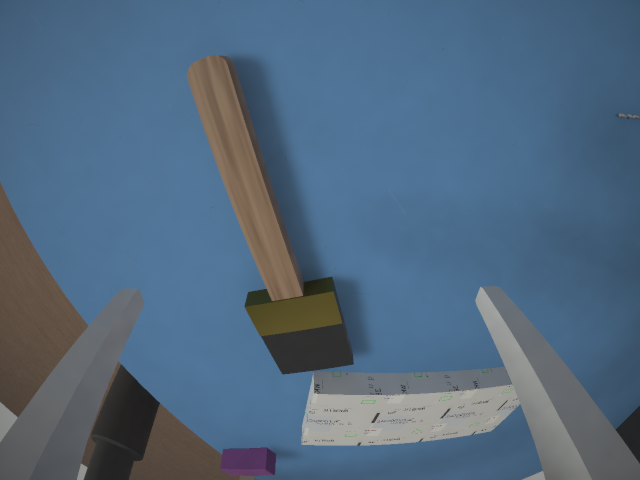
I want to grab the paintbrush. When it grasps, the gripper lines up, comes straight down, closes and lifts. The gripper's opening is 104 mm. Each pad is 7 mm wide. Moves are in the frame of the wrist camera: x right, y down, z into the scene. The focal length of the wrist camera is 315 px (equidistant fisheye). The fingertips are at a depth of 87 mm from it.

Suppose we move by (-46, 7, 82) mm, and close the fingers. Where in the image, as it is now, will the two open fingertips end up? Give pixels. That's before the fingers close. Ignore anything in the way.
(150, 280) and (324, 283)

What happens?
A finger hits the paintbrush on the way in.
